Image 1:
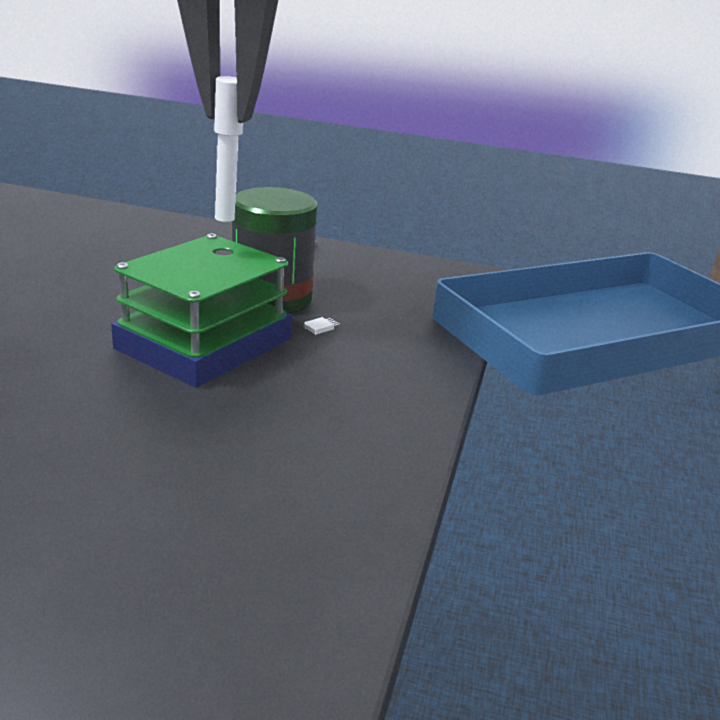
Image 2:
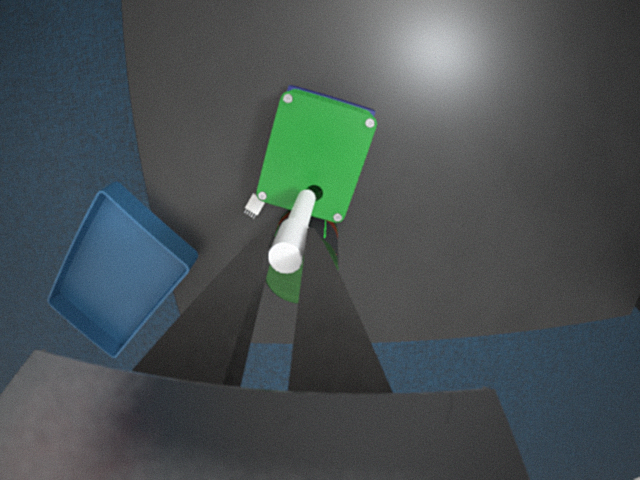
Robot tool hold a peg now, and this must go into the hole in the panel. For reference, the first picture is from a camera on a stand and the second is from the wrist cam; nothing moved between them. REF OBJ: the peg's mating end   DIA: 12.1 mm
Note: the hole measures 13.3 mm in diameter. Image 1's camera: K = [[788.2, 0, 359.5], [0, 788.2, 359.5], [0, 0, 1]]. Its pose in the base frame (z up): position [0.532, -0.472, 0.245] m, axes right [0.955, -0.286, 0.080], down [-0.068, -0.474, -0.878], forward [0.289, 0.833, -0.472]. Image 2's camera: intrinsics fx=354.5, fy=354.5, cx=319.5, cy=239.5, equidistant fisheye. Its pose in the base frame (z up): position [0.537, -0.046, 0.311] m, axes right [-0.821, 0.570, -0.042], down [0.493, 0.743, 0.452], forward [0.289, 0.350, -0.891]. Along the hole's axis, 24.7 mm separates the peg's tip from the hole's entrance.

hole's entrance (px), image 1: (223, 251)
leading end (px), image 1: (224, 218)
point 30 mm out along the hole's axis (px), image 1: (223, 207)
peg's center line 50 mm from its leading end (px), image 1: (228, 139)
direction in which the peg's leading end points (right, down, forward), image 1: [-0.12, 0.87, 0.48]
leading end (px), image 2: (306, 198)
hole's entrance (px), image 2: (314, 193)
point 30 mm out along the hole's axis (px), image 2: (311, 207)
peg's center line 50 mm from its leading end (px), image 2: (295, 228)
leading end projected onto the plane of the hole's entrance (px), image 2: (309, 186)
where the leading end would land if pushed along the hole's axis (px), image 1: (224, 254)
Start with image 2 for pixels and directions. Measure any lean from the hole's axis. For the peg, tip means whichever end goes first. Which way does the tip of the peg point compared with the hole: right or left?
Right
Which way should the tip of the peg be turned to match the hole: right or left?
Left
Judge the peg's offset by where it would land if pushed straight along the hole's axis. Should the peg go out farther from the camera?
Yes
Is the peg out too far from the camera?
No
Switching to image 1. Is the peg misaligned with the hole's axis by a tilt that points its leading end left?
yes
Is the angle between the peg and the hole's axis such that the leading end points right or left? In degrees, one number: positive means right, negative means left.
-2
